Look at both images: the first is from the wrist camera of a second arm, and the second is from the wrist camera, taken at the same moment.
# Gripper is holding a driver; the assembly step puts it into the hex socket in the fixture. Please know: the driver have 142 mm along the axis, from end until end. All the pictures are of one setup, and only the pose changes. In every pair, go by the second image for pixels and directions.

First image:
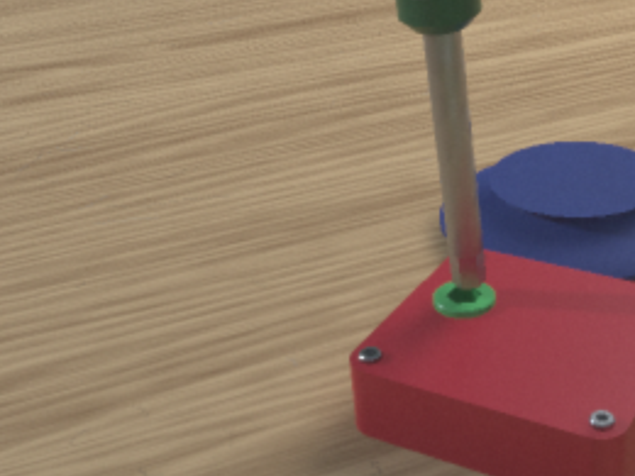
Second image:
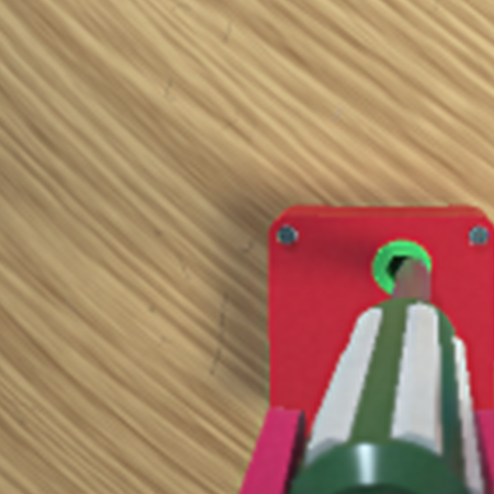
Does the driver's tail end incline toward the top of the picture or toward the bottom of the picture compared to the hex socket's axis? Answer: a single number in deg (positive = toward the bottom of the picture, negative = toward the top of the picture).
-2

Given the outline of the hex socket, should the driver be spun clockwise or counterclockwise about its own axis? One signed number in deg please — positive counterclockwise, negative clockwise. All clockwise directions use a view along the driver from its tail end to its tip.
0

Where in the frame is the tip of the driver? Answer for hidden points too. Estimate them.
(413, 271)

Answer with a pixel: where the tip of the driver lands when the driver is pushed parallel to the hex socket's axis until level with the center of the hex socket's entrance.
(413, 269)

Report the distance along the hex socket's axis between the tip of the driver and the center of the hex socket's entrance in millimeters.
2 mm

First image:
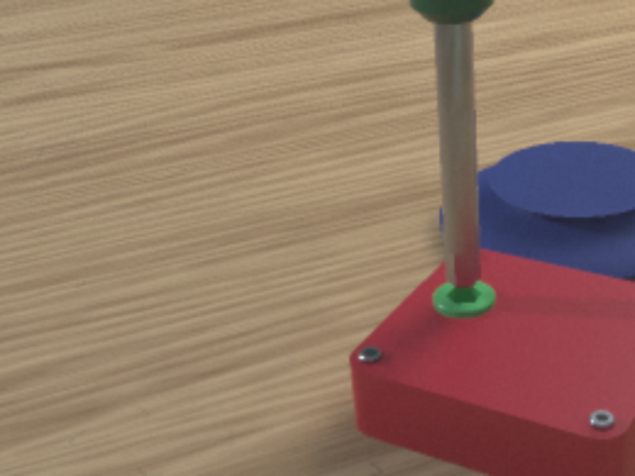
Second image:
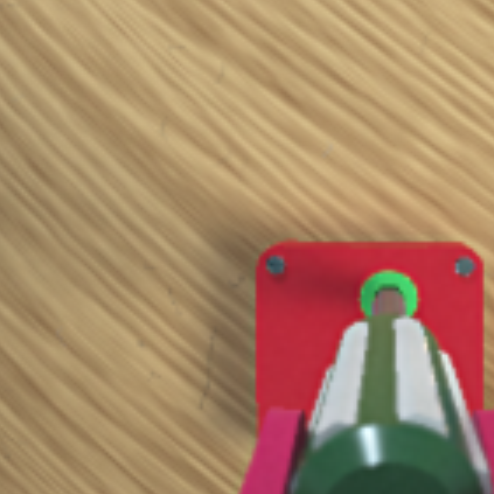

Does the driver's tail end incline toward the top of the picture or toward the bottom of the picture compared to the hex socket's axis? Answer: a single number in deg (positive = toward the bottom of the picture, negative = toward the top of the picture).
0

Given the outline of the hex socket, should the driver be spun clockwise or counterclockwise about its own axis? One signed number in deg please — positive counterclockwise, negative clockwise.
0

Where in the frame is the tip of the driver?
(388, 301)

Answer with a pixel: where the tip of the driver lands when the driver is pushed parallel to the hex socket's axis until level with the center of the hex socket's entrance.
(388, 299)

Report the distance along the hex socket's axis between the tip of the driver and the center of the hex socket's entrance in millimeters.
4 mm

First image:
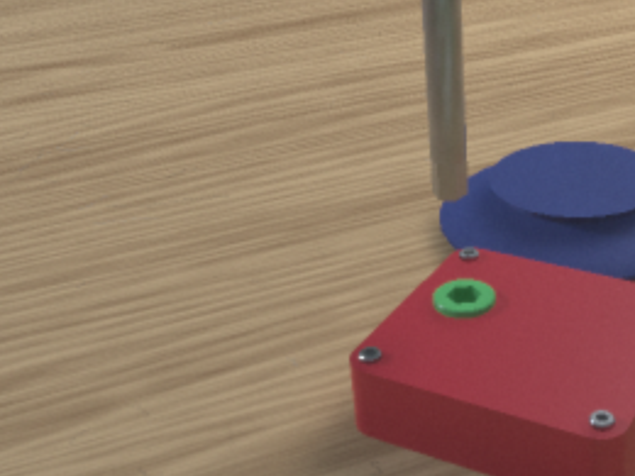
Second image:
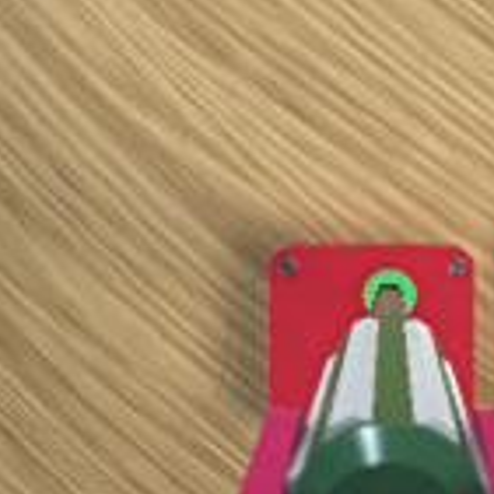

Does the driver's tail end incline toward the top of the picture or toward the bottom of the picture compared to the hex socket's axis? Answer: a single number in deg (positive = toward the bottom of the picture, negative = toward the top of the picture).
0

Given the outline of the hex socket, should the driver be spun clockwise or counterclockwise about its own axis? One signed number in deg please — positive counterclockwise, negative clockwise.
10

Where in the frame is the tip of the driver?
(388, 301)

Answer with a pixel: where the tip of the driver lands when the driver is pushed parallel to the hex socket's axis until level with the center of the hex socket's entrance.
(388, 287)

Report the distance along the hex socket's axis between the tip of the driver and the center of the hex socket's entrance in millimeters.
28 mm

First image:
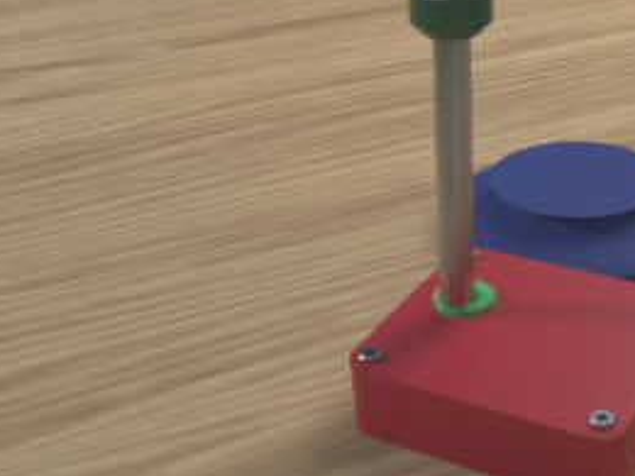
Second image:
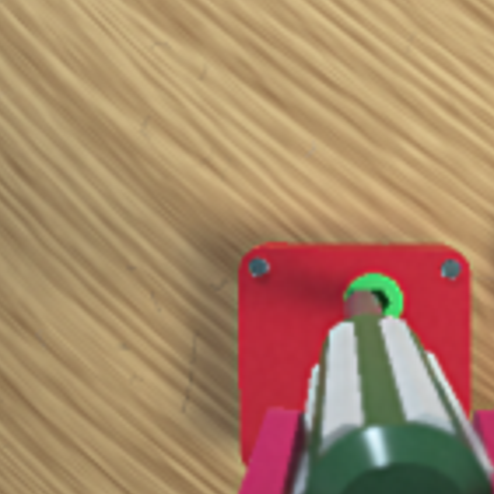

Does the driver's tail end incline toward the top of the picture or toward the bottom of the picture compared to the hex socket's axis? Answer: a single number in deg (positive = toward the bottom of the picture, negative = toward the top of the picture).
0

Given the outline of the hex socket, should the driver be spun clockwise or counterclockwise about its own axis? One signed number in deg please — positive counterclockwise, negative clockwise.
0

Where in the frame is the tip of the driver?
(361, 301)

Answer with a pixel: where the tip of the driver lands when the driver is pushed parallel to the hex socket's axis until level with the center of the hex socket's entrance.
(361, 301)

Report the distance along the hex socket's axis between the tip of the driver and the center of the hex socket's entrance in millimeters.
0 mm
